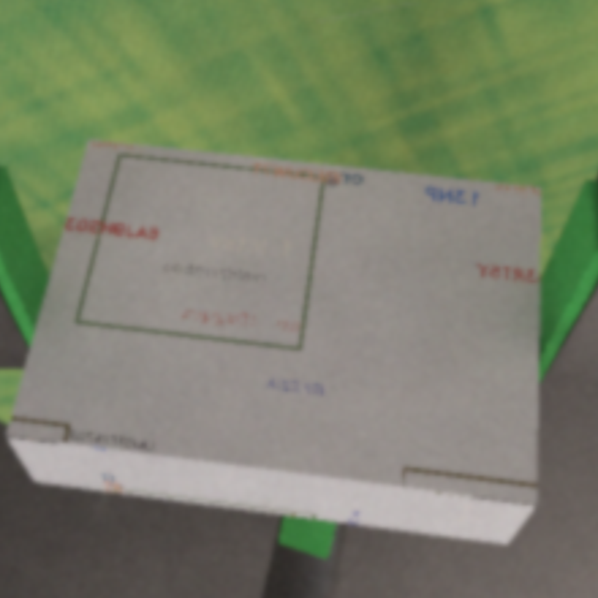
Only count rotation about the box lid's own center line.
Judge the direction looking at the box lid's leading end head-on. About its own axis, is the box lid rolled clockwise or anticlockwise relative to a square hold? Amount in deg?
anticlockwise, 6 degrees
